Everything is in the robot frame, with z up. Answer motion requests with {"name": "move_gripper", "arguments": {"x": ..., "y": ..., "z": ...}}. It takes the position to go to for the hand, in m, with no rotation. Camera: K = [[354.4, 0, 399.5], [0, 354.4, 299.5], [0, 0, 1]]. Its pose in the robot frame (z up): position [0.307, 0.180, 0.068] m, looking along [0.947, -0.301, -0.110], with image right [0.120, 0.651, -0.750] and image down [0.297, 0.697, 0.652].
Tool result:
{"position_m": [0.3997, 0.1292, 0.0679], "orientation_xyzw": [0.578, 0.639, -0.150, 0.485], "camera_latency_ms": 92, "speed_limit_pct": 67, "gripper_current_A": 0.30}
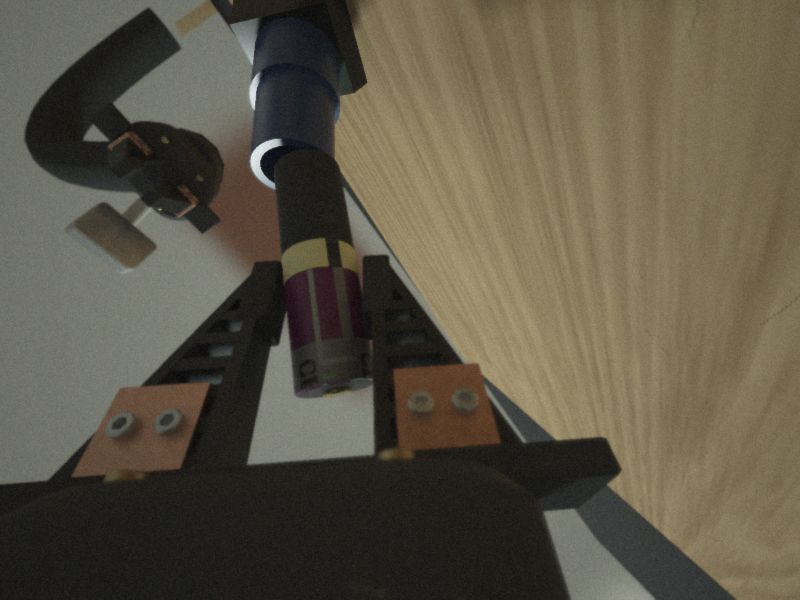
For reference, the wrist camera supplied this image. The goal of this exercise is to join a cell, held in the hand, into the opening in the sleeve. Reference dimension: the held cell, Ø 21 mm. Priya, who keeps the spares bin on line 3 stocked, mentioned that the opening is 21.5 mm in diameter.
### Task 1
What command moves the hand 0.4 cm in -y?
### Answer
{"name": "move_gripper", "arguments": {"x": 0.3997, "y": 0.1252, "z": 0.0679}}

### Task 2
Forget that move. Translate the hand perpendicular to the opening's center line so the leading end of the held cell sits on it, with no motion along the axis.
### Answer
{"name": "move_gripper", "arguments": {"x": 0.4030, "y": 0.1255, "z": 0.0731}}
